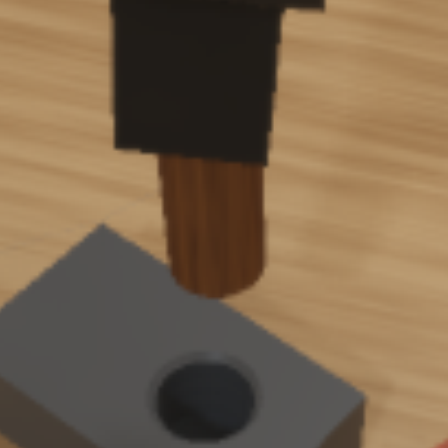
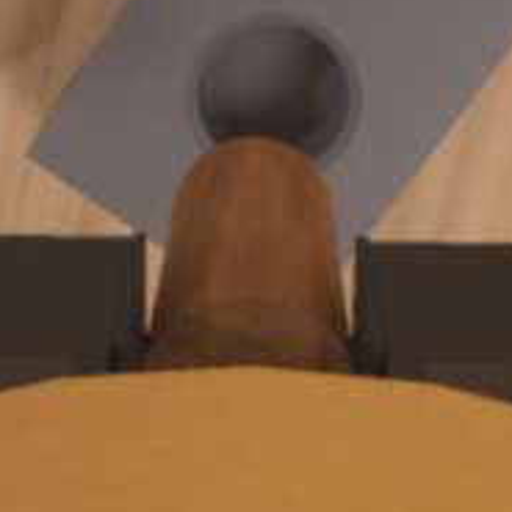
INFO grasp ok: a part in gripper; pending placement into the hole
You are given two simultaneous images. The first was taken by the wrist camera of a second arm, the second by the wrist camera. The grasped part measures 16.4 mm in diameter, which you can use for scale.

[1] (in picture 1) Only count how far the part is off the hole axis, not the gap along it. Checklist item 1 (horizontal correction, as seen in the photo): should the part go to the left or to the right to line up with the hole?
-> Left
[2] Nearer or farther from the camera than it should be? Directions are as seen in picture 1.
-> nearer
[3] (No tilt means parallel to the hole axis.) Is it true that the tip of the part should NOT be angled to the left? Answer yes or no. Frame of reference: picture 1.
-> no
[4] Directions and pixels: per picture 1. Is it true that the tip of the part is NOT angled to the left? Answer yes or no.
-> yes
